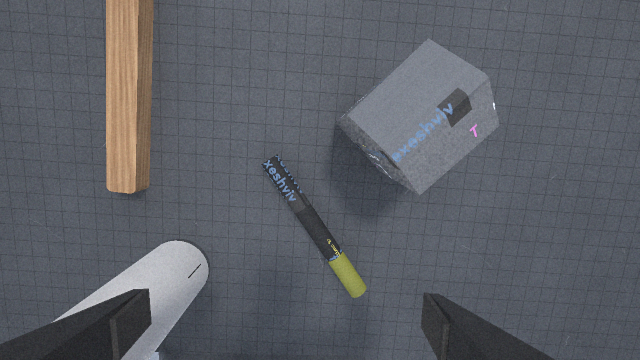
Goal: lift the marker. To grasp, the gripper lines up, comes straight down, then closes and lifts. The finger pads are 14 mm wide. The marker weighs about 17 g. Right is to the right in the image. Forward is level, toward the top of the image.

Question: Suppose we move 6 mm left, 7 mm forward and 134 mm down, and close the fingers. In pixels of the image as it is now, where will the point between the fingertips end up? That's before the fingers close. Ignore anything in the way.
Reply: (296, 203)

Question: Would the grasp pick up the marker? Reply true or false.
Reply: false

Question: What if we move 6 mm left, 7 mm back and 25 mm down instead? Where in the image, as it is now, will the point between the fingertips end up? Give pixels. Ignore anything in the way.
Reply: (279, 288)

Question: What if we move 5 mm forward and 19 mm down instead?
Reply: (291, 270)

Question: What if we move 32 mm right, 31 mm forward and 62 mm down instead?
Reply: (353, 192)

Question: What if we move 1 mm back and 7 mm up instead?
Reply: (285, 321)

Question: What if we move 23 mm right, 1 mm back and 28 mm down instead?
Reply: (341, 273)

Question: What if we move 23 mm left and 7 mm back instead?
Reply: (226, 325)

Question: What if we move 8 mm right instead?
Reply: (308, 307)
